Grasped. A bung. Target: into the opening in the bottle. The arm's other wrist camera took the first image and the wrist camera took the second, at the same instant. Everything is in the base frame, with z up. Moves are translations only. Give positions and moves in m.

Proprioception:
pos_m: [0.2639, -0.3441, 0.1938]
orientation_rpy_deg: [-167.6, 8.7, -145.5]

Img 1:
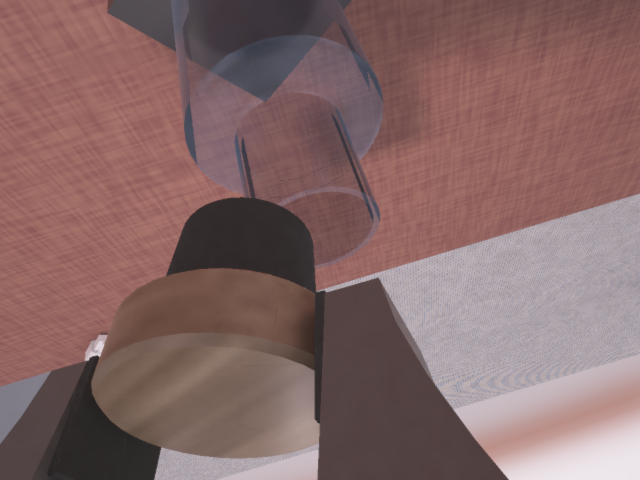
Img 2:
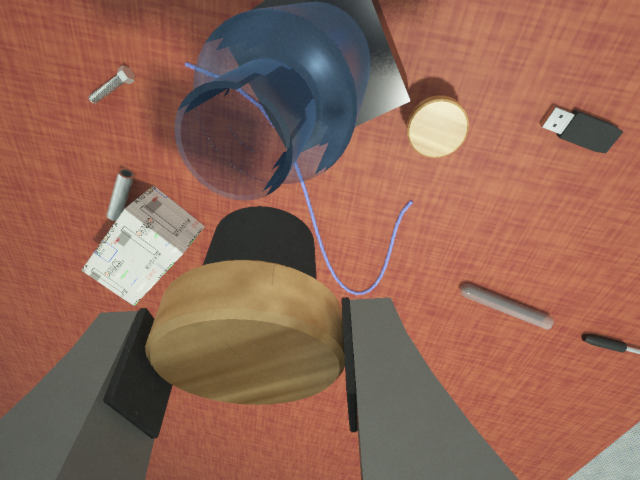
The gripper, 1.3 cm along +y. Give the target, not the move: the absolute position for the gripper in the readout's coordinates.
[0.2639, -0.3311, 0.1938]
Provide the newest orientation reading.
[-167.6, 8.7, -145.5]
